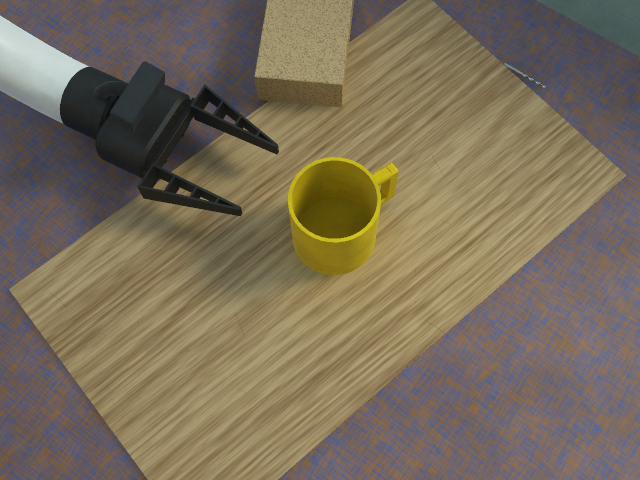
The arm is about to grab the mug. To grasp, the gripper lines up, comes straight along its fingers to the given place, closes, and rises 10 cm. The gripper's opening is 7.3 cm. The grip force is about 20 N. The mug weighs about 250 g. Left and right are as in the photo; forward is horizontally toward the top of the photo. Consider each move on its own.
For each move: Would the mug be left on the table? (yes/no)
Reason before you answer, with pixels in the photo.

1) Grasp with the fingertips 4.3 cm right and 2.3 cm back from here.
Open fingertips: (284, 231) and (319, 171)
Their height above the table: 4.4 cm
Way in: clear.
The fingers overlap it by 0.6 cm from their tips.
They meet a corner or a slope.
That's too steep for friction to hold.
Answer: yes

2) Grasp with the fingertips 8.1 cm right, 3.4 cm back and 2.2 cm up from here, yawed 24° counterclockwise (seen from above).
Open fingertips: (339, 237) and (342, 167)
Their height above the table: 6.6 cm
Way in: a finger hits the mug at (298, 238).
Answer: yes
